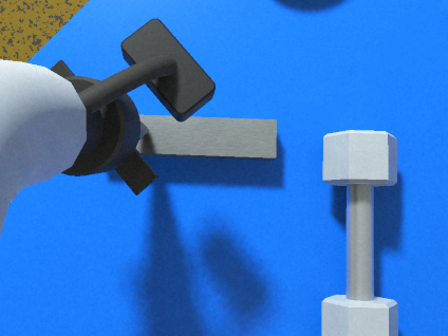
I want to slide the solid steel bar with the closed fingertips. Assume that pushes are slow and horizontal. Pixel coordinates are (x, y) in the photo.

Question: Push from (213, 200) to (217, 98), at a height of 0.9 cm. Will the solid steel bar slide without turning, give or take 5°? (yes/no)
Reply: no
